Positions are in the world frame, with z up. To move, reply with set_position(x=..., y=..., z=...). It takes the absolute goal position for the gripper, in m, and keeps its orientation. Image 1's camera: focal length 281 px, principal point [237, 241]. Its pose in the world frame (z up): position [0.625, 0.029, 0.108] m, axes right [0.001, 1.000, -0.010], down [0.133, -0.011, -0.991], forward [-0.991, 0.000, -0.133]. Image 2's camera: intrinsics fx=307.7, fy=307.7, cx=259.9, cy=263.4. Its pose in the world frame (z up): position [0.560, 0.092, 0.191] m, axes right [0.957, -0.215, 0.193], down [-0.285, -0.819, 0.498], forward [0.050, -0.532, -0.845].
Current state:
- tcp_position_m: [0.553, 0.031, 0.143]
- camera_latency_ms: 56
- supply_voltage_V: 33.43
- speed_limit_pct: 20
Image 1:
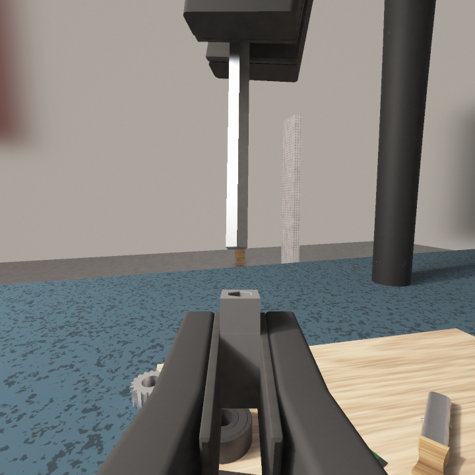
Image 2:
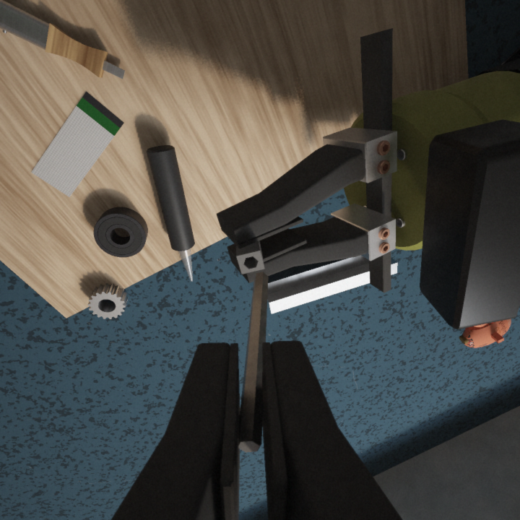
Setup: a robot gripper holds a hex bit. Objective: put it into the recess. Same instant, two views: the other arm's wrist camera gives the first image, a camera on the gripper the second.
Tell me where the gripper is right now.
[0.553, 0.031, 0.143]
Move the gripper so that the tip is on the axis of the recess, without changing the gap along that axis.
set_position(x=0.550, y=0.032, z=0.143)
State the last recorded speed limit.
20%
